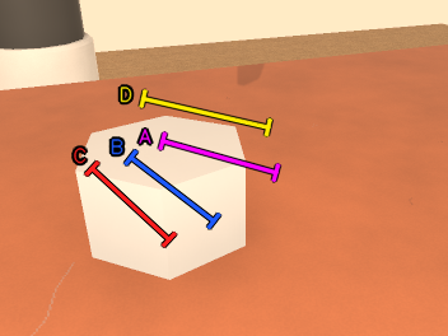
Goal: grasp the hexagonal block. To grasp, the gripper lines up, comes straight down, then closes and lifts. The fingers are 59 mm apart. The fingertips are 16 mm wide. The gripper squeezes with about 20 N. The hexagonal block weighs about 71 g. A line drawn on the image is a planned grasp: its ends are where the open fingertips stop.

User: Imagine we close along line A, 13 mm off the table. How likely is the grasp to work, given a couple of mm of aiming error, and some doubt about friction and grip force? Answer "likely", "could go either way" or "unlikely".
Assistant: unlikely
